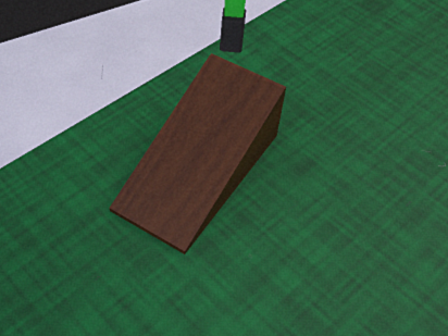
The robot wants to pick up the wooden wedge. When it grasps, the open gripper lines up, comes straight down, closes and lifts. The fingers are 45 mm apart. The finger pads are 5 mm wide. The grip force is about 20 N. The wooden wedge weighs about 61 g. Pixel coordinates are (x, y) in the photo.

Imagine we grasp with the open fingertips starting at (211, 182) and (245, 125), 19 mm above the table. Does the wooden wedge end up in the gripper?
No
